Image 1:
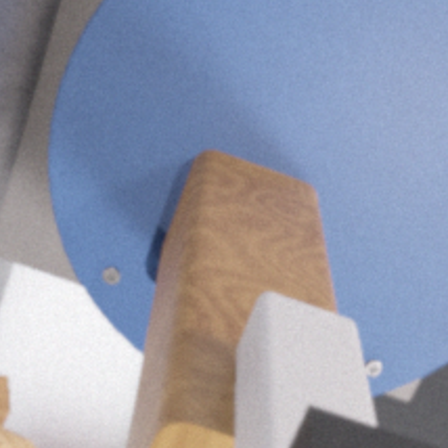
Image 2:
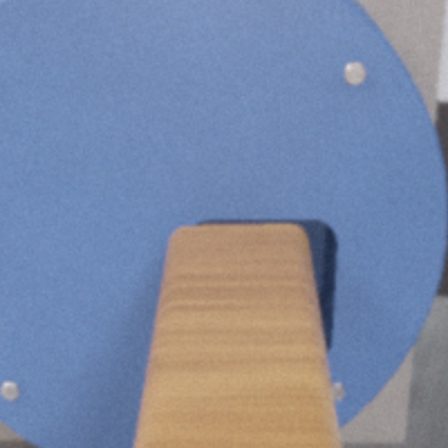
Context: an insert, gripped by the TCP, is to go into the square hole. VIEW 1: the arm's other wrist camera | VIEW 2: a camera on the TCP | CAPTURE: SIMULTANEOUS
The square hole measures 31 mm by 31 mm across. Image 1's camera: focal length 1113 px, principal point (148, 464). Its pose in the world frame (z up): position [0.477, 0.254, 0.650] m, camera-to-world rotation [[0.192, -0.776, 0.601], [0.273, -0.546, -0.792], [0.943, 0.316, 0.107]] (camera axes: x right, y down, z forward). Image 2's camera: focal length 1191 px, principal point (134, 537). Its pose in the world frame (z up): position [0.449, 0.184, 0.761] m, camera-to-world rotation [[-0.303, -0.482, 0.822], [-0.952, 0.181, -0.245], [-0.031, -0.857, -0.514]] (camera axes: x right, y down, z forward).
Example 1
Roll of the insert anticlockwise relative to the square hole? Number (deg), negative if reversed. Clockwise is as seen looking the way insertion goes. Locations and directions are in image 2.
+0.5
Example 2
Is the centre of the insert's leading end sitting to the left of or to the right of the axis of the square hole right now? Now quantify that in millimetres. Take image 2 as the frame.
4.3 mm left
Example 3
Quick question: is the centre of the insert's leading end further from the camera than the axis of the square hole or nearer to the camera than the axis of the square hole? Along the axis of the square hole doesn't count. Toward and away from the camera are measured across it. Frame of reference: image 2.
Nearer
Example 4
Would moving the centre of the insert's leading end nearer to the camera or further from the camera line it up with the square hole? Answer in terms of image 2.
Further
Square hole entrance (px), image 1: (226, 240)
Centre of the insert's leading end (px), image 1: (238, 226)
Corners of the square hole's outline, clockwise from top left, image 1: (184, 149), (320, 199), (265, 323), (138, 278)
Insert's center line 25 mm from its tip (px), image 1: (237, 268)
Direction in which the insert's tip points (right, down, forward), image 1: [0.08, -0.52, 0.85]
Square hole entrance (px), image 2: (259, 294)
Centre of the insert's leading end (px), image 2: (237, 292)
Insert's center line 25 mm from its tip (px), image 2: (237, 338)
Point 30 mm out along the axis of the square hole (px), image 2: (261, 350)
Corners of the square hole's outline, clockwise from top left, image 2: (182, 220), (339, 218), (331, 364), (184, 364)
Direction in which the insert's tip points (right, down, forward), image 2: [0.08, -0.52, 0.85]
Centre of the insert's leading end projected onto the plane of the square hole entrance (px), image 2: (237, 290)
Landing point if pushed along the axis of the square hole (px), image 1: (238, 223)
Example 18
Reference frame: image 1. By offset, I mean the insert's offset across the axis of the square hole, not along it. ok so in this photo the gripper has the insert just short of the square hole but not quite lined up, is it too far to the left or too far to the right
too far to the right
